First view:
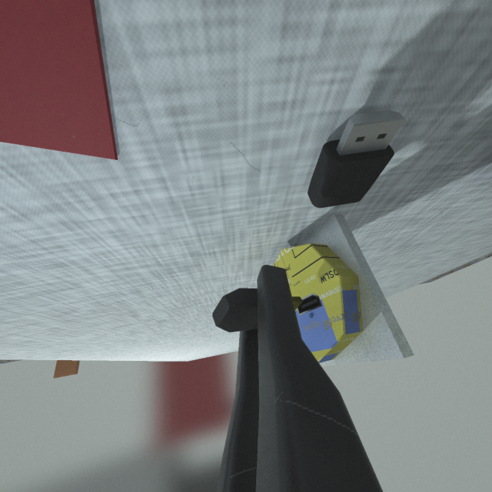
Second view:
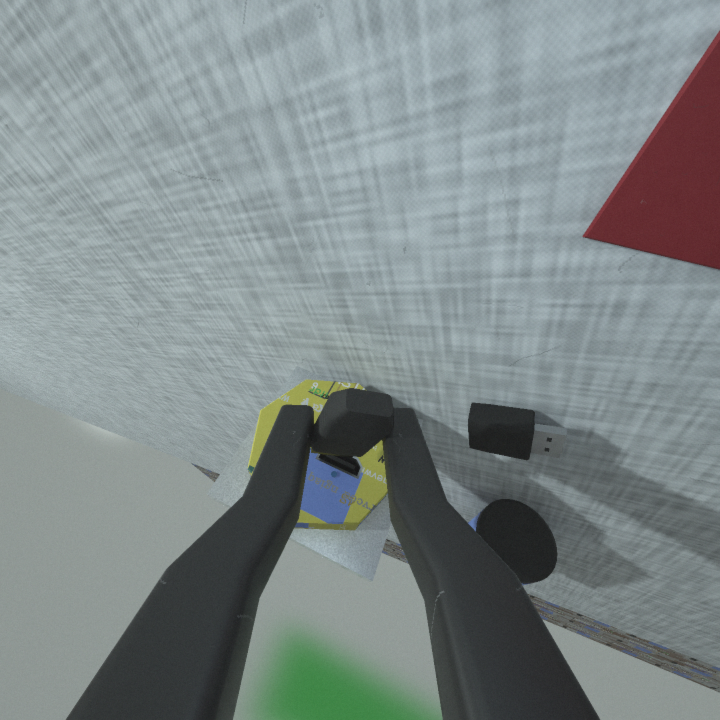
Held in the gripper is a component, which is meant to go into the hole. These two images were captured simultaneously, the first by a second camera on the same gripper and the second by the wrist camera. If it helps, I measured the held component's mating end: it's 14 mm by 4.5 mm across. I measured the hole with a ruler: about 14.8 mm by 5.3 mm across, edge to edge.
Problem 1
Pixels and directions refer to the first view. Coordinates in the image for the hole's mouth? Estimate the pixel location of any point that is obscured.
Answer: [307, 303]
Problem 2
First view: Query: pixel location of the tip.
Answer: [291, 307]
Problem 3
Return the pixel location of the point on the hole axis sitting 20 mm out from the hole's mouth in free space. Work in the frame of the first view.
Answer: [271, 306]
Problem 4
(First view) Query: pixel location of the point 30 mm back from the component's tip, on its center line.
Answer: [240, 310]
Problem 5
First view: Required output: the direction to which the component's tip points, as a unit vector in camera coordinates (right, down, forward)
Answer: [0.80, 0.13, 0.59]
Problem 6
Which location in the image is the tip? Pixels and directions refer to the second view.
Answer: [332, 448]
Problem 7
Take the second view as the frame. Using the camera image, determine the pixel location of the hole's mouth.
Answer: [340, 460]
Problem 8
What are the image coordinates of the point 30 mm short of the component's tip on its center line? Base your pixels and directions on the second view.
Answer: [358, 416]
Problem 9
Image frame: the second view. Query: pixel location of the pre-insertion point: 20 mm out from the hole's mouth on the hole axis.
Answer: [346, 436]
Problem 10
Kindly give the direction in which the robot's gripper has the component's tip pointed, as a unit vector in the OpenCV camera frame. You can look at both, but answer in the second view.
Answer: [-0.29, 0.51, 0.81]
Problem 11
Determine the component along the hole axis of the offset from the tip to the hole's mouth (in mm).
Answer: 6 mm
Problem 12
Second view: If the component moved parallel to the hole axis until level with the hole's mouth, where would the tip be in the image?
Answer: [330, 455]
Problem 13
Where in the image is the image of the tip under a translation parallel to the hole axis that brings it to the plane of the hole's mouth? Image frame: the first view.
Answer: [302, 306]
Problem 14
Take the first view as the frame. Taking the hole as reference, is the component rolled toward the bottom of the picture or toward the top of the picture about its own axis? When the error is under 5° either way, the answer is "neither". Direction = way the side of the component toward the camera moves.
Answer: Up
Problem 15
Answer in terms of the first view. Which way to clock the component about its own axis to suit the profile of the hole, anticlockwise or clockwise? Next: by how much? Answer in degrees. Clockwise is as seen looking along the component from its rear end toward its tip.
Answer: Clockwise, 22°
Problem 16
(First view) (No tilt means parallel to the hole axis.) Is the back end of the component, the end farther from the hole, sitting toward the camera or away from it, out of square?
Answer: Toward the camera
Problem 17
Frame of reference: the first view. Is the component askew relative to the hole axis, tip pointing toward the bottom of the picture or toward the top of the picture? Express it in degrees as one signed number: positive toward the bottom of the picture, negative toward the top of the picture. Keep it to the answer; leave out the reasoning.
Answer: +1
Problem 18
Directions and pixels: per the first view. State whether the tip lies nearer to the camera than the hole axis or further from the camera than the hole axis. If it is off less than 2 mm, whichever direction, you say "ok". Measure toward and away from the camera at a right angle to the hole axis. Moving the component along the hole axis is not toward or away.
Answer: Further
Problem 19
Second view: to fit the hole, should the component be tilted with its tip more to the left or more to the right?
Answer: right
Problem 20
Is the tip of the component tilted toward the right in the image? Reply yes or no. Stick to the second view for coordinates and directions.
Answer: no
